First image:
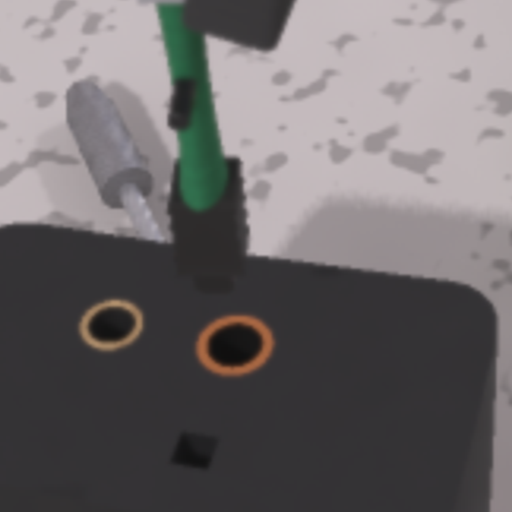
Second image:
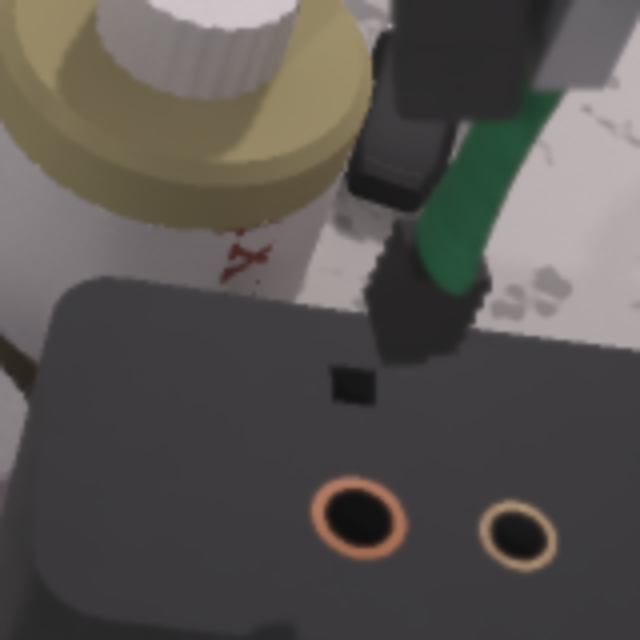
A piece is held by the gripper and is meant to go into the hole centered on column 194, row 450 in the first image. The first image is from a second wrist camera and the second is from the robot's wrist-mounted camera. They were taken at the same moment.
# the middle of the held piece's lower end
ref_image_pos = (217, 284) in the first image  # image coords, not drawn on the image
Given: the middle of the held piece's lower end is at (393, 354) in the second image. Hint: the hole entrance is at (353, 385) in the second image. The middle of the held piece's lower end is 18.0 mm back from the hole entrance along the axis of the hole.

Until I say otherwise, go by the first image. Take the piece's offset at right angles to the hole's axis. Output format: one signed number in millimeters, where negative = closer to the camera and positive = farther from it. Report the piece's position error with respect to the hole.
9
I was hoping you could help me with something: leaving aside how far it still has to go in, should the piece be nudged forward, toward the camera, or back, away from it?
forward
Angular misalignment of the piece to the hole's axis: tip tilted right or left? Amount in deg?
1.4° left
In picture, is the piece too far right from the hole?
Yes
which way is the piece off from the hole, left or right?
right
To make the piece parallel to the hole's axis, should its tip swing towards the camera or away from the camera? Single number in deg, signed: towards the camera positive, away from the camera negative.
-3.1
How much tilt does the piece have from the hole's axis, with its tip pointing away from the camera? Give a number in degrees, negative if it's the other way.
-3.1
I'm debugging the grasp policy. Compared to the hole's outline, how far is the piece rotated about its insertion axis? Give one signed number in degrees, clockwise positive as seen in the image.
-11.8°
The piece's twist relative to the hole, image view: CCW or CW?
CCW
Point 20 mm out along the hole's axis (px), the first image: (174, 341)
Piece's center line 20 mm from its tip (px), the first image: (199, 147)
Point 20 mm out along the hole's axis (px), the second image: (410, 256)
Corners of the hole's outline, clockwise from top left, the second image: (330, 364), (375, 370), (376, 407), (331, 401)
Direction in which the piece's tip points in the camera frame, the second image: [-0.24, 0.70, 0.67]
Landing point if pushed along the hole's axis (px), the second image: (342, 467)
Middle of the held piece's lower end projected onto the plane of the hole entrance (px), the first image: (233, 383)
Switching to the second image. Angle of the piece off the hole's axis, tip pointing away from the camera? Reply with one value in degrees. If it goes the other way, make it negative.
3.2
